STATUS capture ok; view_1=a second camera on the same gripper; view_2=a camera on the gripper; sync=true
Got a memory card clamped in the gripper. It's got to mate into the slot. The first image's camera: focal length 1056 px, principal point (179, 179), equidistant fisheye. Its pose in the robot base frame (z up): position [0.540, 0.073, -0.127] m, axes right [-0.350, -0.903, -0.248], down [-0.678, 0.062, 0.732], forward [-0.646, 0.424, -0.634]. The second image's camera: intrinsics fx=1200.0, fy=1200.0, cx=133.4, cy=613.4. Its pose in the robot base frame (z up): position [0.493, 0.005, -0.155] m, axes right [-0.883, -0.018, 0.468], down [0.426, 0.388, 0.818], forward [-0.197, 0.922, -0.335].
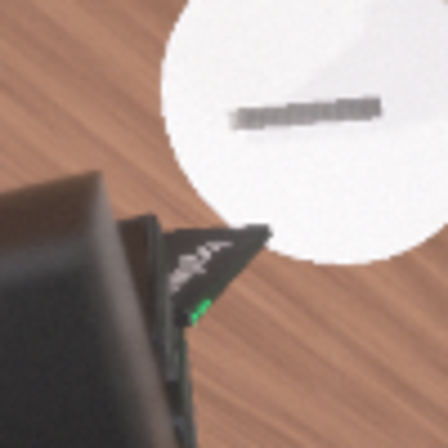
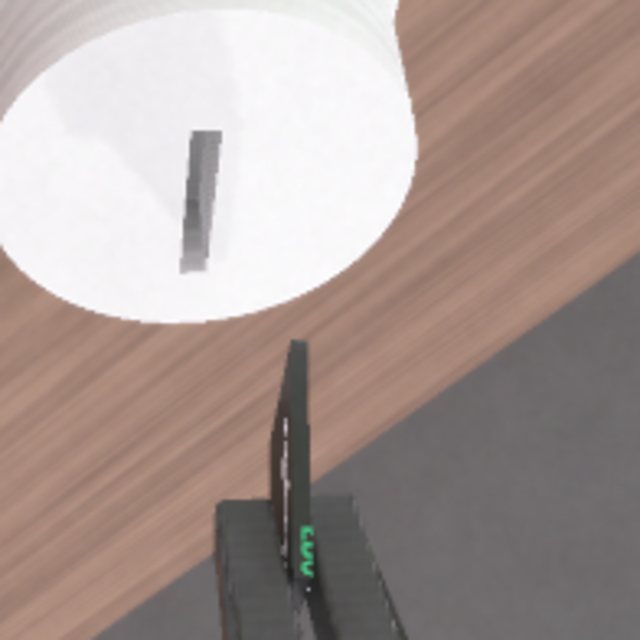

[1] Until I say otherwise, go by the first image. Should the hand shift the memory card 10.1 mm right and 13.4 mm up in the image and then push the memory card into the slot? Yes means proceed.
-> No. Swing the memory card's rear end 6 degrees down in the image, pivoting on its leading end. Then make that move, and slide it straight in.
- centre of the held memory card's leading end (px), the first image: (196, 234)
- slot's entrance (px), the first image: (302, 114)
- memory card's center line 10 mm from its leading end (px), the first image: (170, 258)
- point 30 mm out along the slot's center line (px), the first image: (242, 190)
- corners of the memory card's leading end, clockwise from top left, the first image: (123, 232), (271, 222), (273, 236), (126, 245)
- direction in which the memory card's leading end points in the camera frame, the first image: [0.38, -0.29, 0.88]
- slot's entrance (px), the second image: (199, 207)
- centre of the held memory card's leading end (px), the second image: (287, 395)
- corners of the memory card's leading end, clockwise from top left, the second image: (290, 338), (307, 339), (284, 443), (269, 443)
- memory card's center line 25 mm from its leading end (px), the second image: (288, 567)
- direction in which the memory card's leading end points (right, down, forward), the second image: [0.04, -0.92, 0.40]
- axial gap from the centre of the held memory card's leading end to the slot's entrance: 20.1 mm
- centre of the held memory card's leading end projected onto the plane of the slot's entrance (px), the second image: (270, 270)
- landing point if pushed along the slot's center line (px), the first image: (239, 181)

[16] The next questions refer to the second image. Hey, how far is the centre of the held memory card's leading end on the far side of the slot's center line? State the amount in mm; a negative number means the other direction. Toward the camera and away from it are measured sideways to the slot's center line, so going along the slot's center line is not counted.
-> +14.7

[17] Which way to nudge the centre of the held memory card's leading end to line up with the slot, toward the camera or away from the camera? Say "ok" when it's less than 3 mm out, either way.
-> toward
